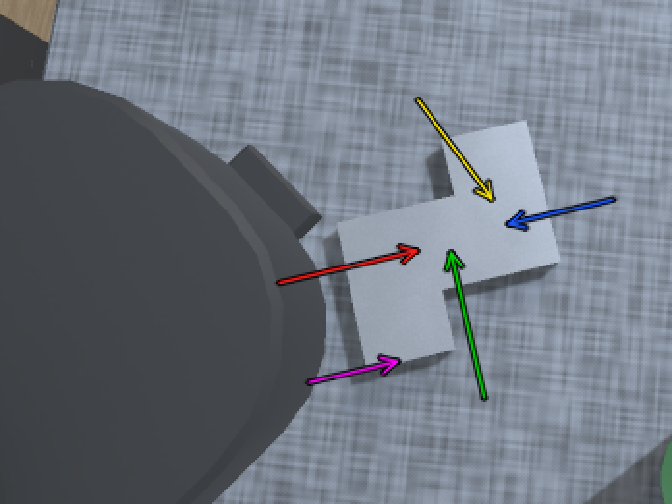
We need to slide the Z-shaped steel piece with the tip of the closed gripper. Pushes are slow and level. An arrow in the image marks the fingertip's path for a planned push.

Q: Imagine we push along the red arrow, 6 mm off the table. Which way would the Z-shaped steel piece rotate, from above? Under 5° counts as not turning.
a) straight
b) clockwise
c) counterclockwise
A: a
